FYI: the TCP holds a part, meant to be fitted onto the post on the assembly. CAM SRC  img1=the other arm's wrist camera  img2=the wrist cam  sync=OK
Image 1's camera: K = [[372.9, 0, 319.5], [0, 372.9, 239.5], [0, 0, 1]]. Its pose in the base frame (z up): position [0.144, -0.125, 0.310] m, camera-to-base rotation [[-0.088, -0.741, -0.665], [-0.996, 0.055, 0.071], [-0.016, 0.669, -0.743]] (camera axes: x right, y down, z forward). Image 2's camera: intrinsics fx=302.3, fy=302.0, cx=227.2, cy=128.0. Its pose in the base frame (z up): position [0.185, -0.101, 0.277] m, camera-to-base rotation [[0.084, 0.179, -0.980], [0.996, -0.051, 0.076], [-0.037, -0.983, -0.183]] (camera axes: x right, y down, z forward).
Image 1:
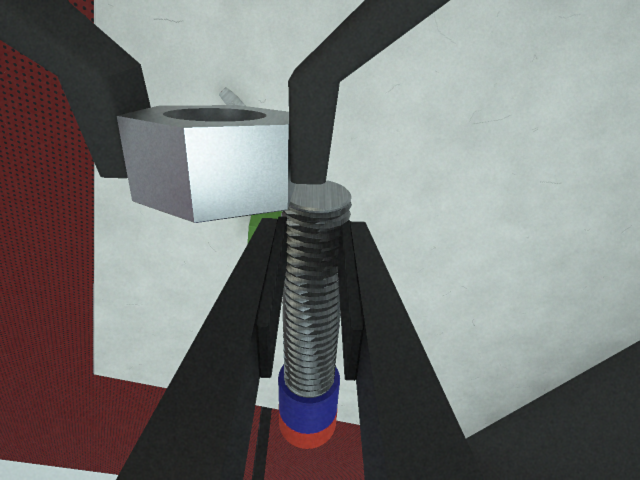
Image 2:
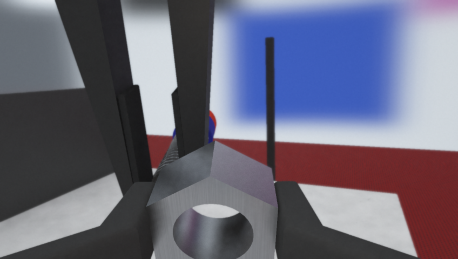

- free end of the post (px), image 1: (316, 192)
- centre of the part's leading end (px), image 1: (222, 192)
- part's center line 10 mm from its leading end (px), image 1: (218, 148)
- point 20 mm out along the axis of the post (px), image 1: (319, 118)
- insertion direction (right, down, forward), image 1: [-0.04, 0.84, 0.54]
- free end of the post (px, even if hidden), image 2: (159, 222)
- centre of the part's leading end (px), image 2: (217, 192)
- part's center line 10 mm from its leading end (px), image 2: (215, 215)
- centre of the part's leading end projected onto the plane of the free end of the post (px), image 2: (218, 181)
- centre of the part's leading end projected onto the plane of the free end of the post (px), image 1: (224, 217)
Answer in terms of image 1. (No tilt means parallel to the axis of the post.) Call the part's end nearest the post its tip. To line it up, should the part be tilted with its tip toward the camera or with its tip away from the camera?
Tilt it 7.1° with its tip away from the camera.
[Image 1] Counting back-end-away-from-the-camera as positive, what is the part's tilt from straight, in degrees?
7.1 degrees
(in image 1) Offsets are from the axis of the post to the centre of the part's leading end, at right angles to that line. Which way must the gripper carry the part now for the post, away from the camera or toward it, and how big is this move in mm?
Away from the camera, 13.0 mm.
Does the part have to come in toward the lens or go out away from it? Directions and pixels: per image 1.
out
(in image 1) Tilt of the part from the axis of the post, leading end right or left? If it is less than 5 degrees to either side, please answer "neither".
neither
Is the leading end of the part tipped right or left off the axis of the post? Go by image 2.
left
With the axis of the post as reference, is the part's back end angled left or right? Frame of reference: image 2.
right
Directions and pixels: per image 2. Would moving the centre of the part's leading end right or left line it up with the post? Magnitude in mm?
15.4 mm left
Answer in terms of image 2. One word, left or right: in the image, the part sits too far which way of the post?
right
